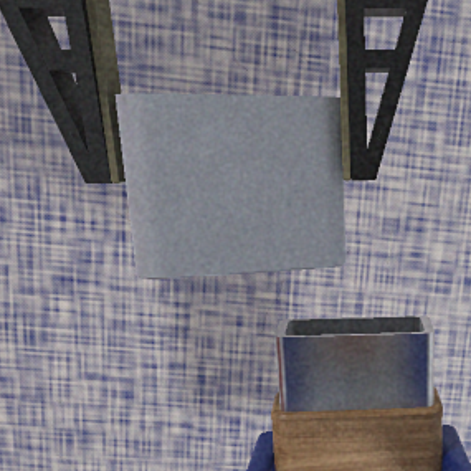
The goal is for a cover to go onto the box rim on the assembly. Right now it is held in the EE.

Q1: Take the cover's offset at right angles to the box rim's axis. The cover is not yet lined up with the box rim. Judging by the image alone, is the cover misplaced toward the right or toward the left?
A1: Toward the left

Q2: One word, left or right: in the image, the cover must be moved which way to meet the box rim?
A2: right

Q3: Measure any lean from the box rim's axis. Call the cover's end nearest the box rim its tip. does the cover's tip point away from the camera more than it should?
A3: no

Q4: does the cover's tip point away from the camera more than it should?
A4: no
